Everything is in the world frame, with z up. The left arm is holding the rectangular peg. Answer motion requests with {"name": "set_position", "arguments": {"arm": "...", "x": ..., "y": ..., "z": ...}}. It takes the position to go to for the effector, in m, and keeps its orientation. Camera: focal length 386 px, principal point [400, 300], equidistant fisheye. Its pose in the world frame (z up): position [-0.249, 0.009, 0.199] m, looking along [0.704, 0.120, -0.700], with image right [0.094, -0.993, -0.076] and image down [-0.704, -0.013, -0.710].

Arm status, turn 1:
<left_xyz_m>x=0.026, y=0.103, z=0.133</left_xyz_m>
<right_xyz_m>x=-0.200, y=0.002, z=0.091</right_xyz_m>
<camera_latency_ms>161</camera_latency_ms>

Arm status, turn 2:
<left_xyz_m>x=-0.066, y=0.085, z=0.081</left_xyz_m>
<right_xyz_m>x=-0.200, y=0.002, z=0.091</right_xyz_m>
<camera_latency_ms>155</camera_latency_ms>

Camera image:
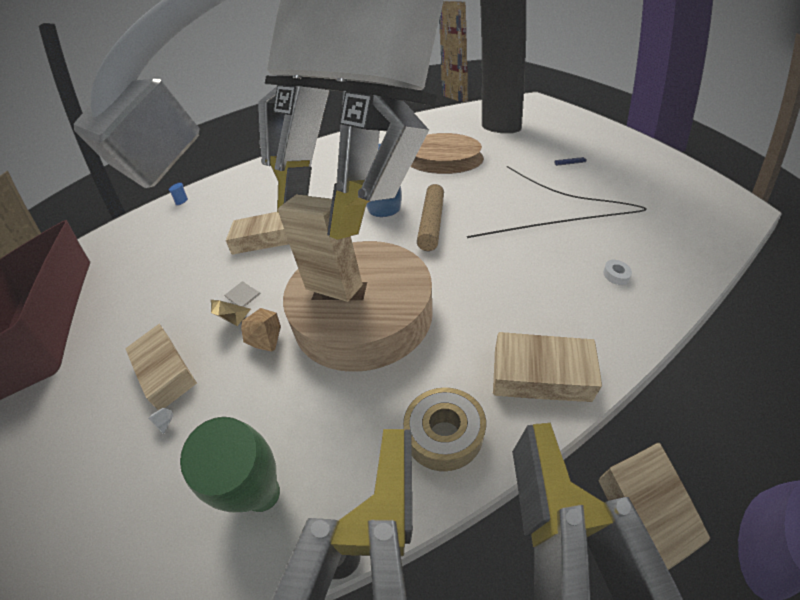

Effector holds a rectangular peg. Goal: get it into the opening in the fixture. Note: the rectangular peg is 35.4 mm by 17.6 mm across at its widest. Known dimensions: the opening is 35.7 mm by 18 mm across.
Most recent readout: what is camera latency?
155 ms
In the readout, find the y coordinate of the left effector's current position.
0.085 m
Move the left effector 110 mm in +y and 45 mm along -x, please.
{"name": "set_position", "arguments": {"arm": "left", "x": -0.111, "y": 0.195, "z": 0.081}}
